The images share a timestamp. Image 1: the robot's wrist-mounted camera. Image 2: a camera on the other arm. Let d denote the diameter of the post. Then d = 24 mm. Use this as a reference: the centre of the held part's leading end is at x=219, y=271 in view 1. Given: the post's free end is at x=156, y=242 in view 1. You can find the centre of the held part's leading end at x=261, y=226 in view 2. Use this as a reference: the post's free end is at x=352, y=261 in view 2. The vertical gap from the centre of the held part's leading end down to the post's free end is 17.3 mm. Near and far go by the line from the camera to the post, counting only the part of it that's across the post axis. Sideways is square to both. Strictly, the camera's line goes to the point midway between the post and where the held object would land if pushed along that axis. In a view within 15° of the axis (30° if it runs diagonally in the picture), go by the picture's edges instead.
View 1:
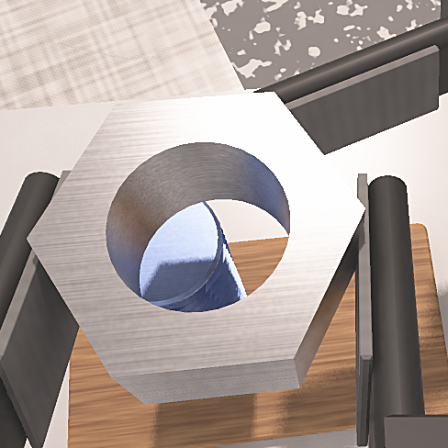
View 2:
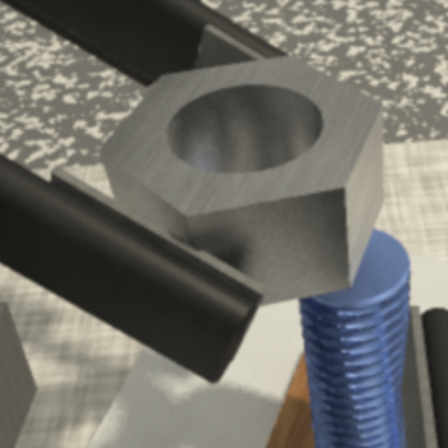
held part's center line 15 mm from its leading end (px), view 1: x=205, y=237
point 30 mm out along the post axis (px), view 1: x=115, y=172
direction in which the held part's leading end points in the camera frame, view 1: [-0.05, 0.41, 0.91]
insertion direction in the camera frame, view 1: [-0.05, 0.41, 0.91]
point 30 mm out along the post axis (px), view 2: x=346, y=132
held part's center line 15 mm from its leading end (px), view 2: x=249, y=155
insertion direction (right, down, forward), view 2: [0.02, 0.68, 0.73]
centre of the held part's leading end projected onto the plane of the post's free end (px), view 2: x=272, y=296
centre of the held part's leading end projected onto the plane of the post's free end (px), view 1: x=231, y=302
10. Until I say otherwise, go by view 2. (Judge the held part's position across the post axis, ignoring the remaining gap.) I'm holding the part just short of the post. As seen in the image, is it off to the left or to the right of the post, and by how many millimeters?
To the left, 16.1 mm
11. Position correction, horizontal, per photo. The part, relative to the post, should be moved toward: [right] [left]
Right
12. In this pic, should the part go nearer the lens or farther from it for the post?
Farther
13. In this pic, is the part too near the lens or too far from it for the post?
Too near
